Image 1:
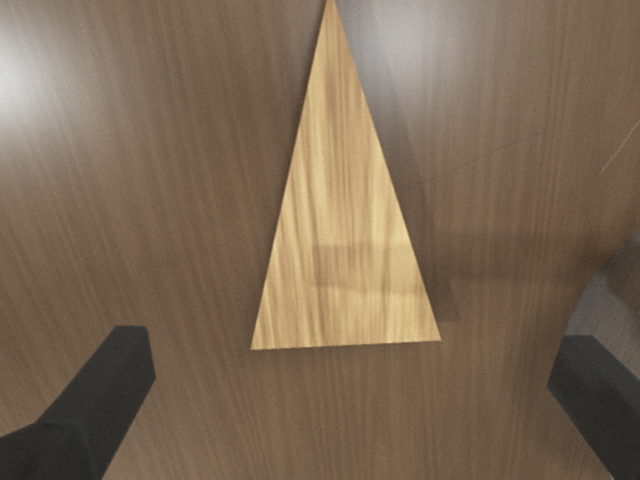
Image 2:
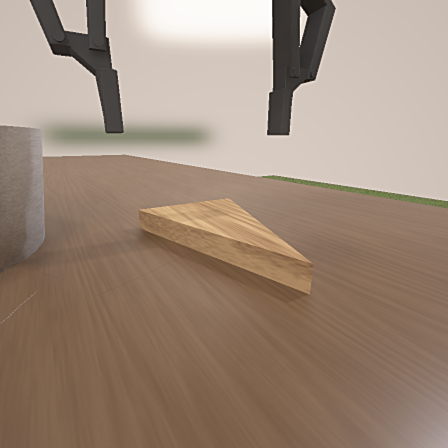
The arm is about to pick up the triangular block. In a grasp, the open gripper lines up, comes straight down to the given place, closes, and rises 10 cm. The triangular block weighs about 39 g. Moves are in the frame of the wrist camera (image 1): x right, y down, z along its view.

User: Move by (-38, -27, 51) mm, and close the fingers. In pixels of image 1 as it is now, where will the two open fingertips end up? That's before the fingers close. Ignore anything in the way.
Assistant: (110, 241) and (372, 247)

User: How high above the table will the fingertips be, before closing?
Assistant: 7 mm

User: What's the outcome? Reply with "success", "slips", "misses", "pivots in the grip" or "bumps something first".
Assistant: bumps something first

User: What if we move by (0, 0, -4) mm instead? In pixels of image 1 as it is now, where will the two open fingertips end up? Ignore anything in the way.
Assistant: (146, 357) and (562, 366)

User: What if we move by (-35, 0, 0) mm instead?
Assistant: (8, 353) and (410, 361)
